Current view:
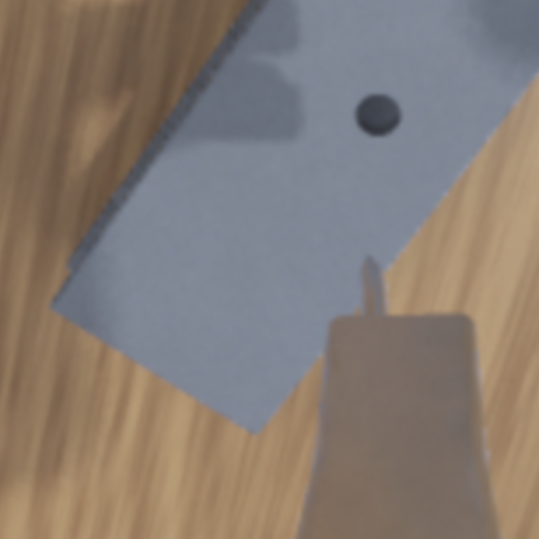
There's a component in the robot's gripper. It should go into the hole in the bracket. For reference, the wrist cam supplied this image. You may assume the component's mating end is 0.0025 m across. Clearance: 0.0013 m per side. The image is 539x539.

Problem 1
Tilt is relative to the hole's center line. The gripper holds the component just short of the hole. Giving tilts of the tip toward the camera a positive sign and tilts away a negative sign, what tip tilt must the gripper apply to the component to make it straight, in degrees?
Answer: -4°
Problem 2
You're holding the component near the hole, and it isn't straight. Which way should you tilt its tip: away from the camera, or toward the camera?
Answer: away
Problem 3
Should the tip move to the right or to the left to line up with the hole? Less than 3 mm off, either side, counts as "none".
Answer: none
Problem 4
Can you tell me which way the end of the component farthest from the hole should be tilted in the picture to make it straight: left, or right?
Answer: Left
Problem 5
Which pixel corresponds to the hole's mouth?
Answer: (378,115)
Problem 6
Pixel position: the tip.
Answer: (369,256)
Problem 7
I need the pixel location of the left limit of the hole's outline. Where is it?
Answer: (355,114)
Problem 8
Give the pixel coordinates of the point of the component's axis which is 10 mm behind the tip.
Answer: (374,312)
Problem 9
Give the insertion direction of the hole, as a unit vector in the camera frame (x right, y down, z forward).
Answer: [0.05, -0.30, 0.95]
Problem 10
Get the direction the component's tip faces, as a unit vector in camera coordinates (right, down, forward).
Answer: [-0.01, -0.37, 0.93]
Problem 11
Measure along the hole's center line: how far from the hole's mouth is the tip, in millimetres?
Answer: 37.5 mm
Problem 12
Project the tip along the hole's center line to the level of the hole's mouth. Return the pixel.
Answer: (375,115)
